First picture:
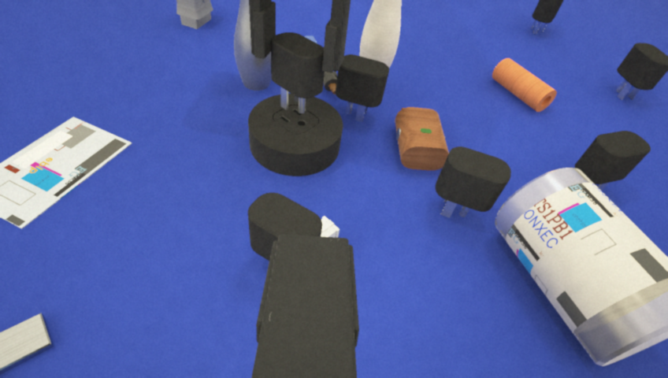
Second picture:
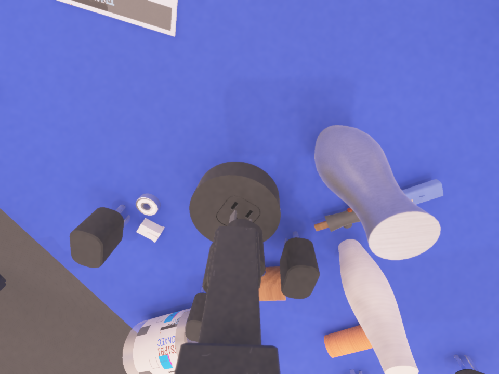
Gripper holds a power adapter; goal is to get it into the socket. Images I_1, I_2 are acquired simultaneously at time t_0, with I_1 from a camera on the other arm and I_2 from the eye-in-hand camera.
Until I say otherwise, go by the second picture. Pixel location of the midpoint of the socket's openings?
(238, 214)

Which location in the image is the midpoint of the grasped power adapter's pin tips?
(236, 222)

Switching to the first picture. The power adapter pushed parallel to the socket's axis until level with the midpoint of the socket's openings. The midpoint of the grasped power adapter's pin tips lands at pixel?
(295, 118)

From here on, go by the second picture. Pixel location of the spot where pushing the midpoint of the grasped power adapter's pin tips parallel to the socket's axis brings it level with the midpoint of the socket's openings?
(238, 214)

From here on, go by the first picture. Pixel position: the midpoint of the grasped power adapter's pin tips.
(296, 108)

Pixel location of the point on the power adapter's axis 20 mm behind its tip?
(296, 83)

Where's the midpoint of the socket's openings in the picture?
(295, 118)

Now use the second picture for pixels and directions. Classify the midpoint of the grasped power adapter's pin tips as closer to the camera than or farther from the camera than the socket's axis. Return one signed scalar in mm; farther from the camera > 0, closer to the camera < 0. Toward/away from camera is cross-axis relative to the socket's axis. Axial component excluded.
-0.4

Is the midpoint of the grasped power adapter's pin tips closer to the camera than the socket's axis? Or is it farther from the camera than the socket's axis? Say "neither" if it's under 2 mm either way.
neither

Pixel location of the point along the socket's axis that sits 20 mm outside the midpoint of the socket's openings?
(234, 233)

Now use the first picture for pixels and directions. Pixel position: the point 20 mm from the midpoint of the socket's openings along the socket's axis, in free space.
(297, 95)

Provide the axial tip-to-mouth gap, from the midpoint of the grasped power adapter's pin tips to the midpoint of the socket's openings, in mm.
8.9
